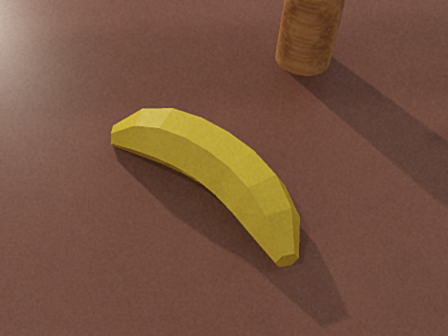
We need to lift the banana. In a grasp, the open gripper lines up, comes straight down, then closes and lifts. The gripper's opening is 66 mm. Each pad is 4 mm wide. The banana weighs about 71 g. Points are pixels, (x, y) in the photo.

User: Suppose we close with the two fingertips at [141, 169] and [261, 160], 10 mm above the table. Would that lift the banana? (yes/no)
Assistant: yes
